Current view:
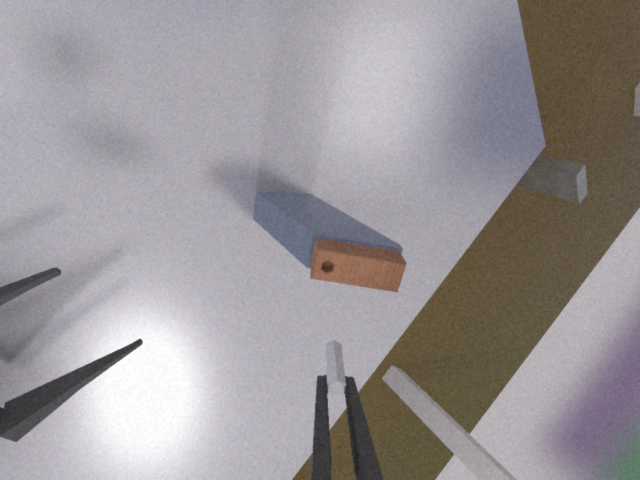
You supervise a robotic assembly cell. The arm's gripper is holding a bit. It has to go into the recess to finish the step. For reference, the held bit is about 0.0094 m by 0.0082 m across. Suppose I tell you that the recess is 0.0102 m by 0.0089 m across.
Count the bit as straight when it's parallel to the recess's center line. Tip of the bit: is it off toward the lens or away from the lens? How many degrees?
Away from the lens, 6°
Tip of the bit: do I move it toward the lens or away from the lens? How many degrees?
Toward the lens, 6°
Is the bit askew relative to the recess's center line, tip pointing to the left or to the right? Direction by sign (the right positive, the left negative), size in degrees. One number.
1
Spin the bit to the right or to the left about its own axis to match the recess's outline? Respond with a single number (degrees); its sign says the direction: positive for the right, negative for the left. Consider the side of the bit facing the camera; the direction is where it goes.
7
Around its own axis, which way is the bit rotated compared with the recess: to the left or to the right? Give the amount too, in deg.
left, 7°
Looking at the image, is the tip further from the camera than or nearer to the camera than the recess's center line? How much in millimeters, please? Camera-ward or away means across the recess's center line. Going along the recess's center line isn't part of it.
further, 6.9 mm
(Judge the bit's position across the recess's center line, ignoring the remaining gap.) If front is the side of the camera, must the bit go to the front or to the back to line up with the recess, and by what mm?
To the front, 6.9 mm.
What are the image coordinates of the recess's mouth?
(327, 267)
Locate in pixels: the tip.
(333, 347)
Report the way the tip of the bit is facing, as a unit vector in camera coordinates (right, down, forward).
[0.00, -0.27, 0.96]
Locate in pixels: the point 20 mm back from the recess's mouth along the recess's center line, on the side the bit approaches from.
(329, 279)
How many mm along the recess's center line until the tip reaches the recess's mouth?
81.1 mm
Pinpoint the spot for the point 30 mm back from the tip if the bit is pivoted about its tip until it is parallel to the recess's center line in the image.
(337, 391)
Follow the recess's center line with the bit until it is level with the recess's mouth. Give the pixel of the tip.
(326, 275)
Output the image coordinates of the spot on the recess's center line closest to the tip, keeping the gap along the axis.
(335, 336)
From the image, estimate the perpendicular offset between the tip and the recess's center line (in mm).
7.1 mm
